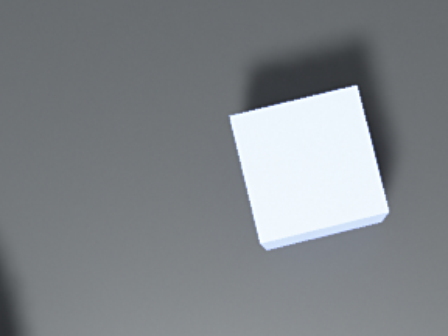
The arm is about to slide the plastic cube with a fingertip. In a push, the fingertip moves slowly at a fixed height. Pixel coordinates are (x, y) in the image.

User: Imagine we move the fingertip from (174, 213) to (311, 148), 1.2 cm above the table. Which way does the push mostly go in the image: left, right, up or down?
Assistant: right

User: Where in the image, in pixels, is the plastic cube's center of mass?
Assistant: (309, 171)

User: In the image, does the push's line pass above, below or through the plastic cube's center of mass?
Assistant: Above it

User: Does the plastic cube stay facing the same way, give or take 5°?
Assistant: No
